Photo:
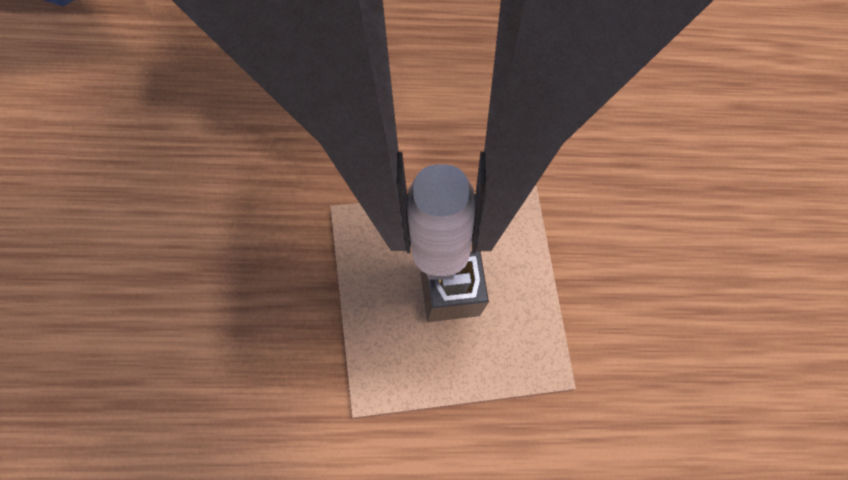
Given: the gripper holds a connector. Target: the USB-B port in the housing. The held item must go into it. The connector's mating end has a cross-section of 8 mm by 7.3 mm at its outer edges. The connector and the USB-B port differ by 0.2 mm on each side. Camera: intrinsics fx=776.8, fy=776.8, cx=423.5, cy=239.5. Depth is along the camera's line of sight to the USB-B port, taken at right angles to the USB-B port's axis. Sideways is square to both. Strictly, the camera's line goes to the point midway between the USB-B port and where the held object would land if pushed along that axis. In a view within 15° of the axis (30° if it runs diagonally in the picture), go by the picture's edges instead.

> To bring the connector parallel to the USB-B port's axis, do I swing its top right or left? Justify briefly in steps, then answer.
Tip at (441, 264)
30 mm back along its center line: (441, 220)
If it were straight, that would be at (456, 218)
The difference has a component of 13.5 px left
At about 5.2 px/mm, that's 13.5 / 5.2 = 2.6 mm
Its top leans asin(2.6 / 30) = 5° that way, so its tip points right
=> right
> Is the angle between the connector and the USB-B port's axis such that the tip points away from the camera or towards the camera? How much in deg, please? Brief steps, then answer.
If it were straight, the connector would be seen about 18° from end-on
It's seen about 16° from end-on
Its top leans 18 - 16 = 2° towards the camera, so its tip points away from the camera
=> away, 2°
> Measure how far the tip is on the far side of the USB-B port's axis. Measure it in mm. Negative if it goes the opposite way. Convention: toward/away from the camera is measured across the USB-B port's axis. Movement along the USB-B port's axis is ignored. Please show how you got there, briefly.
Tip at (441, 264), USB-B port at (457, 278)
Gap along the axis ≈ 2.8 mm
Pushed straight in, it lands at (439, 267)
Its miss has a component of 3.9 px away from the camera
Scale that way ≈ 4.11 px/mm
Offset = 3.9 / 4.11 = 0.9 mm
=> +0.9
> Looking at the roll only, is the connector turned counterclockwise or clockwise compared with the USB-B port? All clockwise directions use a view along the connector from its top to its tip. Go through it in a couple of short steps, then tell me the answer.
Across its tip, its midline runs from (423, 264) to (458, 264)
Matched to the USB-B port, that would run from (423, 266) to (458, 261)
So it's rolled about 8° clockwise
=> clockwise
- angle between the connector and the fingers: 0°
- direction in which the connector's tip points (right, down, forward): [0.02, 0.31, 0.95]
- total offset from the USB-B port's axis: 4.7 mm
